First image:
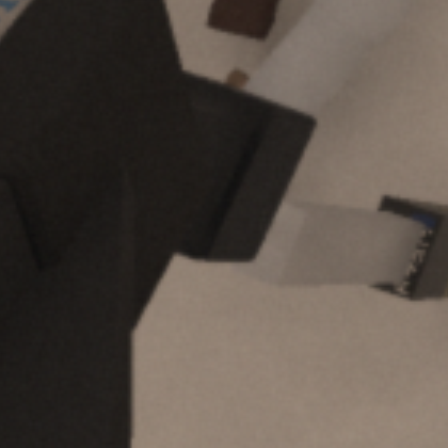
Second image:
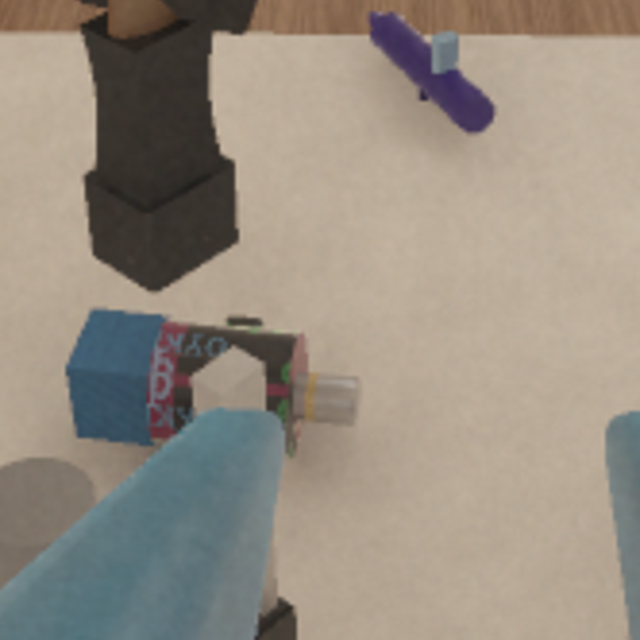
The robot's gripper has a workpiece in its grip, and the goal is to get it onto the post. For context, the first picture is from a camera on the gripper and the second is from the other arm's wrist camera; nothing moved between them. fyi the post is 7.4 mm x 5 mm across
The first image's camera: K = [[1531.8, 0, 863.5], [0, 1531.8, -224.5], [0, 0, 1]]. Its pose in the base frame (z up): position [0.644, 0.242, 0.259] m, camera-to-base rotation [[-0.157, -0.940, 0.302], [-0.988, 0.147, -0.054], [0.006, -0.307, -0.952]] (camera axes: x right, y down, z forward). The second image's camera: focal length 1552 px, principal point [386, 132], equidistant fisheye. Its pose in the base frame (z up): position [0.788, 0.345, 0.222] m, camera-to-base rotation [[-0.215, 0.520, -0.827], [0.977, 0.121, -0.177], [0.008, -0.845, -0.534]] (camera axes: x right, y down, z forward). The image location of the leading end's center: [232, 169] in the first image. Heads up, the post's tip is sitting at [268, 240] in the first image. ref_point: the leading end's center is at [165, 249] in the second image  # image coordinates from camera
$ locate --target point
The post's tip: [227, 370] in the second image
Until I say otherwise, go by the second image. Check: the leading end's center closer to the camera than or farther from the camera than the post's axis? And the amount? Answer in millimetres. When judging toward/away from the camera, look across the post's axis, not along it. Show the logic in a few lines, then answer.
The second image: leading end at [165, 249], post at [227, 370]
The first image: leading end at [232, 169], post at [268, 240]
Let g be the gap along the axis, d the offset away from the second image's camera, and s the offset to the right in the second image
s ≈ -5.9 mm
In the second image it looks 13.4 mm out along the axis: 0.76 g + 0.65 d + 0.01 s = 13.4
In the first image it looks -5.7 mm across the axis (down is positive): 0.84 d + 0.54 s = -5.7
Solving: g = 20.3 mm, d = -3.0 mm
Answer: Closer, 3.0 mm
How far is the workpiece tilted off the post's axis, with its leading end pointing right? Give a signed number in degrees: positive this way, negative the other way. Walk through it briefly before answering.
Leading end at [165, 249]
30 mm back along its center line: [146, 3]
If it were straight, that would be at [145, 2]
The difference has a component of 1.3 px right
At about 10.12 px/mm, that's 1.3 / 10.12 = 0.1 mm
Its tail end leans asin(0.1 / 30) = 0° that way
Answer: 0
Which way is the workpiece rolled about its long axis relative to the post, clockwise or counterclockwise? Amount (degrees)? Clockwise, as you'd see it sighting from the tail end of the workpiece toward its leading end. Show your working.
Across its leading end, its midline runs from [121, 276] to [208, 223]
Matched to the post, that would run from [122, 277] to [207, 222]
So it's rolled about 2° clockwise
Answer: Clockwise, 2 degrees
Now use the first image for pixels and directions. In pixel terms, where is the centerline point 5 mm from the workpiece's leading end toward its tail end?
[209, 166]
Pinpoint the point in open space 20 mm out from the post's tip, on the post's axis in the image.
[184, 236]
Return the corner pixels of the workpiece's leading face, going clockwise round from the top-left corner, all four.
[211, 78], [320, 118], [254, 265], [143, 222]
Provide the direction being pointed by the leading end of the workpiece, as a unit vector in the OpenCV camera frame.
[0.00, 0.31, 0.95]
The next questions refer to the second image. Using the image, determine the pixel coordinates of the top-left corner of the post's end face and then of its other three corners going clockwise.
[190, 376], [233, 345], [264, 363], [221, 395]
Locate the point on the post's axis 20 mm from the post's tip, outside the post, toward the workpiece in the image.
[218, 232]
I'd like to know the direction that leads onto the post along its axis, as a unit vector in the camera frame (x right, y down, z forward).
[-0.01, 0.85, 0.53]
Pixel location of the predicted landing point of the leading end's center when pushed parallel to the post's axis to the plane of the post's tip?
[179, 390]
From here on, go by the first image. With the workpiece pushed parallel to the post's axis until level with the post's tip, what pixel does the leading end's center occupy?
[312, 182]
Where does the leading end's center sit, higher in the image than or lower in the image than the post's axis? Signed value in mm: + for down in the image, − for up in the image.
-5.9
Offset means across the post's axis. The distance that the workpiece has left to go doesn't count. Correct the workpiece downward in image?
Yes
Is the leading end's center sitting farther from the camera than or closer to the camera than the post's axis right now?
Closer
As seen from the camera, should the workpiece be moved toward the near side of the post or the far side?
far
